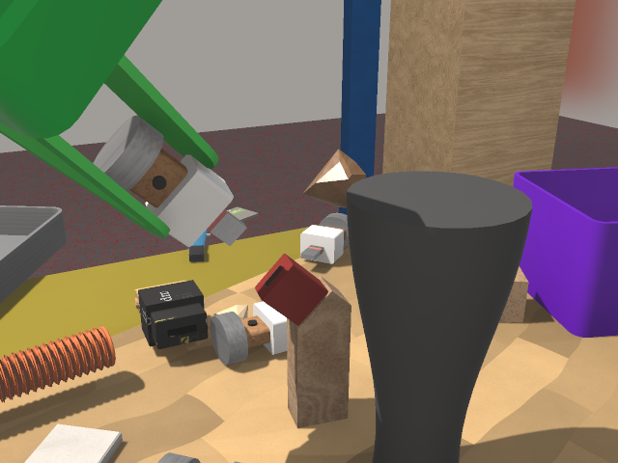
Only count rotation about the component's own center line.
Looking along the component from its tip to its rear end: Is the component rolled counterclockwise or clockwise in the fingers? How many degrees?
counterclockwise, 24 deg
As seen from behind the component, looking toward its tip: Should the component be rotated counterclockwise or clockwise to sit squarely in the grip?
counterclockwise
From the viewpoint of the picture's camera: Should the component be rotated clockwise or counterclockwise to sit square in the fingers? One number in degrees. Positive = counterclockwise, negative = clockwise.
24
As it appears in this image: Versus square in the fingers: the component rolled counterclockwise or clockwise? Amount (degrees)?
clockwise, 24 deg
